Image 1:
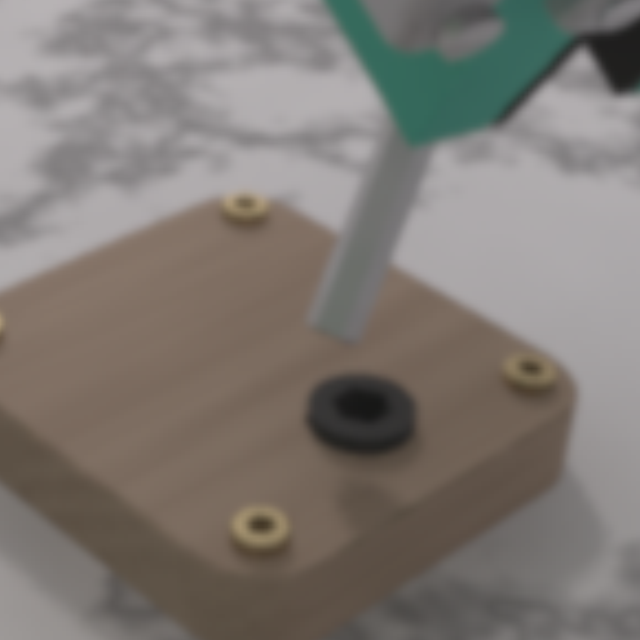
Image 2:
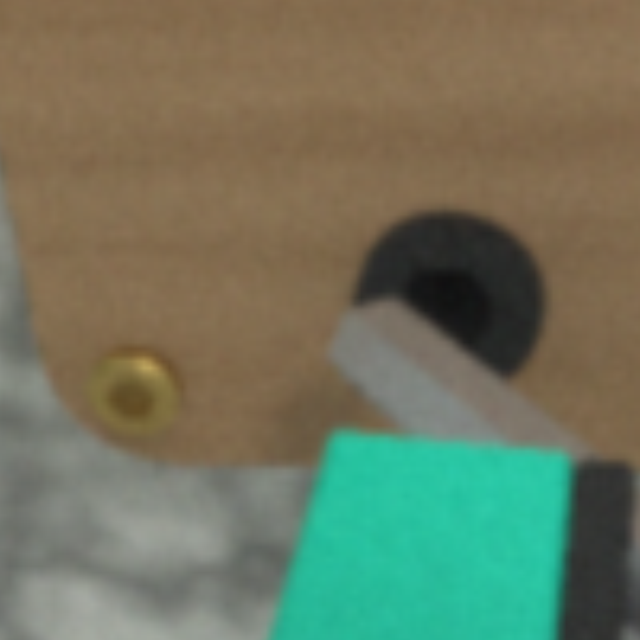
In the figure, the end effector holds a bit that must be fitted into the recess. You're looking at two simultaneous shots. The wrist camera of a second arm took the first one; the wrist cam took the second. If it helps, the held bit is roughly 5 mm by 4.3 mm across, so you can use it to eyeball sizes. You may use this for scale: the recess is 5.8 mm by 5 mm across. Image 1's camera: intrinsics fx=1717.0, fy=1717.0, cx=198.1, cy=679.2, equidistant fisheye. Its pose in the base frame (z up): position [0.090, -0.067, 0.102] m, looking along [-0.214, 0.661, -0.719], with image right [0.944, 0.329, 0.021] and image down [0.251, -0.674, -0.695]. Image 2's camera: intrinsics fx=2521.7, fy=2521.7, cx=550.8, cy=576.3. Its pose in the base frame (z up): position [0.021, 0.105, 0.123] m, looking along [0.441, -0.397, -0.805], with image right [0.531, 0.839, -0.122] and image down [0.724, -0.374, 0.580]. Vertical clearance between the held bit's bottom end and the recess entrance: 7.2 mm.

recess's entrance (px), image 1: (362, 405)
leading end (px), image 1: (330, 336)
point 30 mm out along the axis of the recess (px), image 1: (392, 104)
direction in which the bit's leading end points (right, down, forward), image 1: [-0.35, 0.90, 0.26]
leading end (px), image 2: (372, 343)
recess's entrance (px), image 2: (447, 313)
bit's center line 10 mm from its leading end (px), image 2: (457, 412)
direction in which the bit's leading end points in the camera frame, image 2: [-0.45, -0.39, 0.81]
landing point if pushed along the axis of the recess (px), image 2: (397, 272)
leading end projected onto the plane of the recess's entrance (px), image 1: (324, 402)

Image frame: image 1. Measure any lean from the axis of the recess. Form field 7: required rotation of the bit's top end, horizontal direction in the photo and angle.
Left, 16.1°

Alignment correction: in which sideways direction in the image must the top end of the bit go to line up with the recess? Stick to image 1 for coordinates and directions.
Left

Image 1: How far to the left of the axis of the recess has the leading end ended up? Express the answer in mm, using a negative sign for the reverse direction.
+3.4

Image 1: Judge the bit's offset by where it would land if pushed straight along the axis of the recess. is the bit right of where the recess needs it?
no

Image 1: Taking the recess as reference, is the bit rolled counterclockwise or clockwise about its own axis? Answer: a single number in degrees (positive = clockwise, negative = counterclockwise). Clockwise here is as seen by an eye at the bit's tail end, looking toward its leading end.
+1.0

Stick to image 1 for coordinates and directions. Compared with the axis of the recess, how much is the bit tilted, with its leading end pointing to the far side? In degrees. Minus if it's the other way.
-31.3

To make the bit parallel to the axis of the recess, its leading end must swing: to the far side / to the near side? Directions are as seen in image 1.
far side

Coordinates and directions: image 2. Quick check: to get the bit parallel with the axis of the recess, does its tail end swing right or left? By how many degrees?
left, 28.5°

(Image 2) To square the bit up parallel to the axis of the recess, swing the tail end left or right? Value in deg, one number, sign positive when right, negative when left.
-28.5

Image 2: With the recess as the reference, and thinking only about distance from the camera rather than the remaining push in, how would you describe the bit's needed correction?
Further from the camera
